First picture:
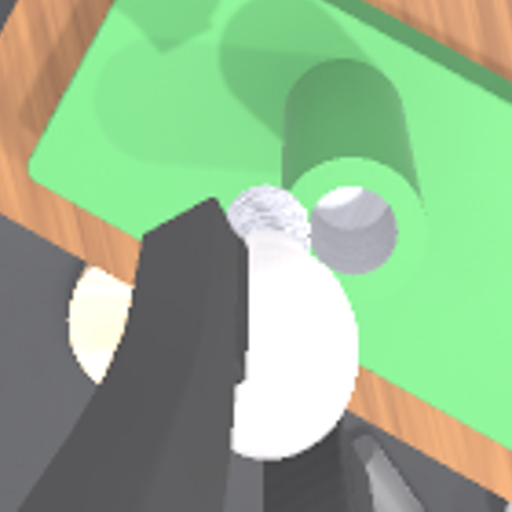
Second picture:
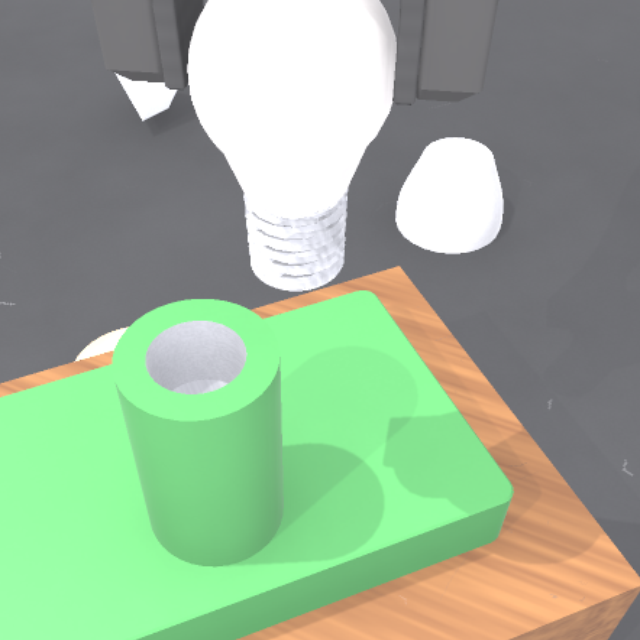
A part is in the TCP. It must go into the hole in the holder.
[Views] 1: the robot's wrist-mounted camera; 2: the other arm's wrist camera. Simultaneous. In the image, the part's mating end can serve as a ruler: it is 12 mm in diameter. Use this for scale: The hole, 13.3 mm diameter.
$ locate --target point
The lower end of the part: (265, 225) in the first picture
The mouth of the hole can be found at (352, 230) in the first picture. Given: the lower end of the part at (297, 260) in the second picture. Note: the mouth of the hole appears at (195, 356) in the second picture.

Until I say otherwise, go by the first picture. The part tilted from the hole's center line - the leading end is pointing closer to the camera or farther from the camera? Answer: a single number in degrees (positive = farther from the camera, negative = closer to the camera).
0.8

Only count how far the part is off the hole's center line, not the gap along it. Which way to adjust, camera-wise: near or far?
Far.

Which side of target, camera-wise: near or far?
Near.

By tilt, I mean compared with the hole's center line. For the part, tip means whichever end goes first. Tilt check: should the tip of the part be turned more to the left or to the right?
right

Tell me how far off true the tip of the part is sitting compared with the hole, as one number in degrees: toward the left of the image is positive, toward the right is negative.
2.6°

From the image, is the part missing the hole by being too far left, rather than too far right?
Yes

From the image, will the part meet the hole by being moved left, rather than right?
No
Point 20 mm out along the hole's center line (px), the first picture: (359, 317)
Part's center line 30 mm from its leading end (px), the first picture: (267, 373)
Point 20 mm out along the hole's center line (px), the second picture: (179, 233)
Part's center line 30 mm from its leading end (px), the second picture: (291, 25)
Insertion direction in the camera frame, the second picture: [0.03, 0.64, 0.77]
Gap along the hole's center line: 11.4 mm
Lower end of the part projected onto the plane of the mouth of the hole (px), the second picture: (297, 326)
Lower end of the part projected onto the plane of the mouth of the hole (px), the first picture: (268, 182)

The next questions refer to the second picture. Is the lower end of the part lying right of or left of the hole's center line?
Right

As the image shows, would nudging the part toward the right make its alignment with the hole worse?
Yes
